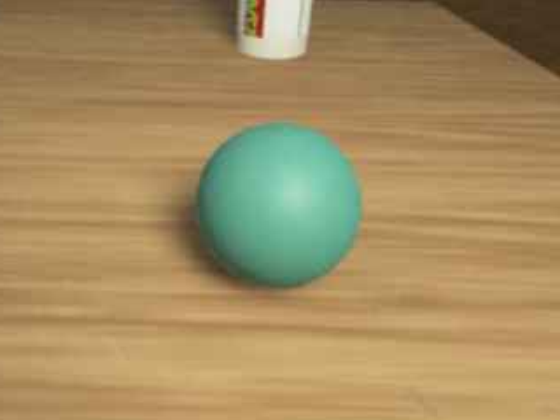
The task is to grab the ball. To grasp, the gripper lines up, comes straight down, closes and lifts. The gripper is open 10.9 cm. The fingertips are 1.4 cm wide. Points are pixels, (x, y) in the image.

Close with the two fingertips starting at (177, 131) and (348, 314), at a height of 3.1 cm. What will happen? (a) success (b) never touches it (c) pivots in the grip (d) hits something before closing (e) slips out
a
